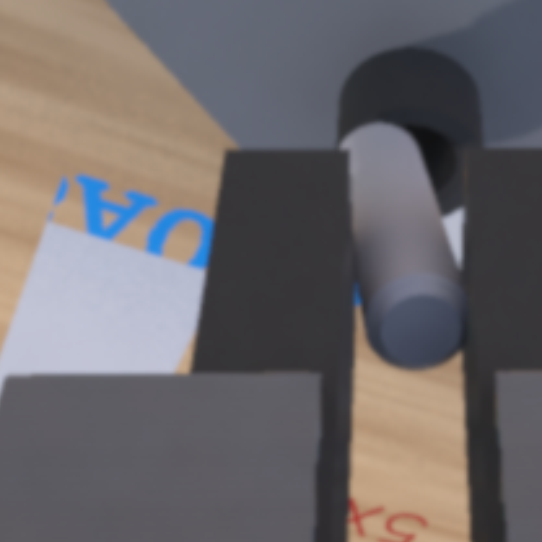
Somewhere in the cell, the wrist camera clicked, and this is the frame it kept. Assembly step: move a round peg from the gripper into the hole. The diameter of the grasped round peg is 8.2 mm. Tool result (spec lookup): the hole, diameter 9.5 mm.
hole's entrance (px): [410, 168]
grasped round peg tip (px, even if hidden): [377, 159]
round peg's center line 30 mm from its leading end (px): [414, 302]
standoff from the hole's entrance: 2.8 mm
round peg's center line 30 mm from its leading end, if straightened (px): [371, 396]
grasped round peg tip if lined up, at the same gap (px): [410, 185]
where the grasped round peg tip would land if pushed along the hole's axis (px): [377, 142]

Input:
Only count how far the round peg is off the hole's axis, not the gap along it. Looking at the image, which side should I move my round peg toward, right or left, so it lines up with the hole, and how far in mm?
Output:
Right, 3.3 mm

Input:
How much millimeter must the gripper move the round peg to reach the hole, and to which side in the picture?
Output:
3.3 mm to the right

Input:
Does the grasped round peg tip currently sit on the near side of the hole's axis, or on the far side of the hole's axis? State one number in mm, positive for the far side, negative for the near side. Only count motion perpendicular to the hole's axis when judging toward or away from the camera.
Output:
-3.3

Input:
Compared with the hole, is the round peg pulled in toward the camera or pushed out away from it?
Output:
Pulled in

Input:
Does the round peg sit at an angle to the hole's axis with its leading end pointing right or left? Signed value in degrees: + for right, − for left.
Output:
-6

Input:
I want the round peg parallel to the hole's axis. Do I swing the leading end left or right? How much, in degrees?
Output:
right, 6 deg

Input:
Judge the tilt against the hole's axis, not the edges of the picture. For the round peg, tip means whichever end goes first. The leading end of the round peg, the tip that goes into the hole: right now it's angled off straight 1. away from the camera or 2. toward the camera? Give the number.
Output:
1
